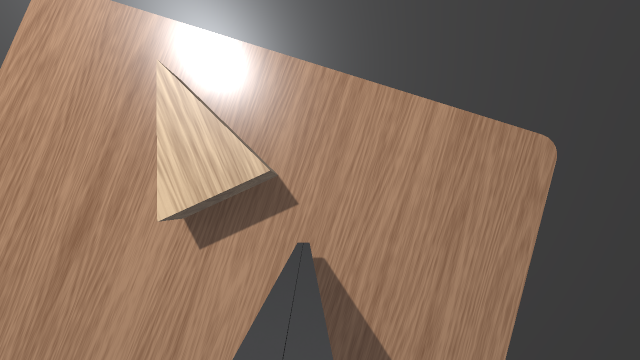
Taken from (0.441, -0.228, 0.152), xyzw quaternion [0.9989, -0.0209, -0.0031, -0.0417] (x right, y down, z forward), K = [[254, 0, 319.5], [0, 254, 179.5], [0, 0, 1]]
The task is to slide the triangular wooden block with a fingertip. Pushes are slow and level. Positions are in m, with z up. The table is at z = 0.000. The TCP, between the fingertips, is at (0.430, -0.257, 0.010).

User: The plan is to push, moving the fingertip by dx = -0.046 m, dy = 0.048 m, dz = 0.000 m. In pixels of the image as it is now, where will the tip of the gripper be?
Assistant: (219, 171)

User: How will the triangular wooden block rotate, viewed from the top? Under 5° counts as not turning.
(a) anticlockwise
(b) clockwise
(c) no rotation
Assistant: c
